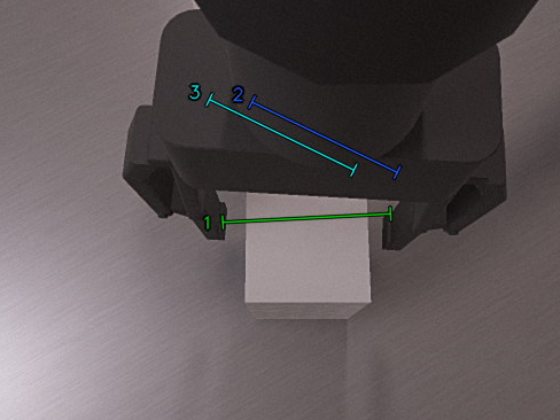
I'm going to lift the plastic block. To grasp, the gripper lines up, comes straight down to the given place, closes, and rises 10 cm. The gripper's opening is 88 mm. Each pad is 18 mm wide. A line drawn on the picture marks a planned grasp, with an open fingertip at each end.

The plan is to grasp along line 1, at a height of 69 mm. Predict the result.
It's held firmly, and lifts cleanly.
